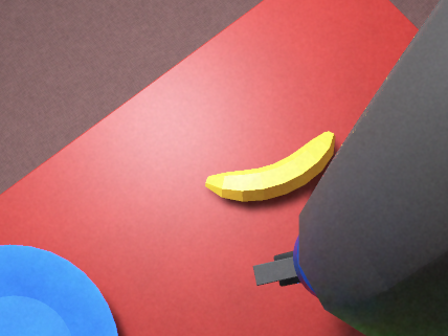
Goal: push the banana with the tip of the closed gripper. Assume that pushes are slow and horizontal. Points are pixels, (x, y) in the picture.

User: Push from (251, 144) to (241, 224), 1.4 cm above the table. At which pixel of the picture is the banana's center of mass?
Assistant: (277, 173)

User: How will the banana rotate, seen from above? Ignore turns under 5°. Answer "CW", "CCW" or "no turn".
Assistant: CCW
